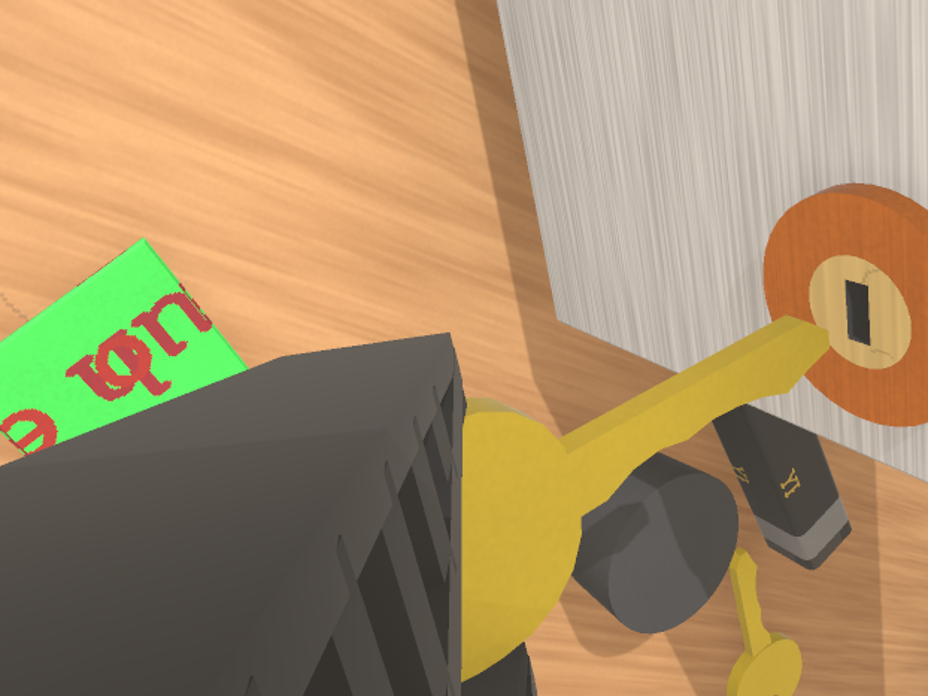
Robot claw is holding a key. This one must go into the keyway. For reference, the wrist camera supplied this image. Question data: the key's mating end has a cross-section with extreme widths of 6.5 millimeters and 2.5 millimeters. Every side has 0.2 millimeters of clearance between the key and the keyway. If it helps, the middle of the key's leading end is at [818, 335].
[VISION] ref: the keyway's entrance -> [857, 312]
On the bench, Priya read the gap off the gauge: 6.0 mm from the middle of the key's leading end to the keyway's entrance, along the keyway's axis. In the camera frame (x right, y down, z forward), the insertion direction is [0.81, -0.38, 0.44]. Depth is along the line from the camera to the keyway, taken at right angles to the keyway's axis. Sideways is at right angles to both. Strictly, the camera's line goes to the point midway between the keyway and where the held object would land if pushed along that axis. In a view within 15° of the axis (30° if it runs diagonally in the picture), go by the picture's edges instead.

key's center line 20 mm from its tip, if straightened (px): [668, 421]
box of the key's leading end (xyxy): [808, 323, 829, 348]
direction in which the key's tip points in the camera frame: [0.81, -0.38, 0.44]
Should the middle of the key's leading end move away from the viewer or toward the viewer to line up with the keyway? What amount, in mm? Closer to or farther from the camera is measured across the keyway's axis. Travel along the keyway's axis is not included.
0.1 mm away
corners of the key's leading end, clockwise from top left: [808, 323], [828, 330], [829, 348], [809, 341]
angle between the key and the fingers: 52.2°
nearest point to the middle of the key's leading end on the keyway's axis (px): [817, 335]
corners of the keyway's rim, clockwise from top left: [844, 279], [868, 285], [870, 346], [848, 338]
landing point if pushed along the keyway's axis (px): [858, 313]
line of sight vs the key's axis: 49.1°
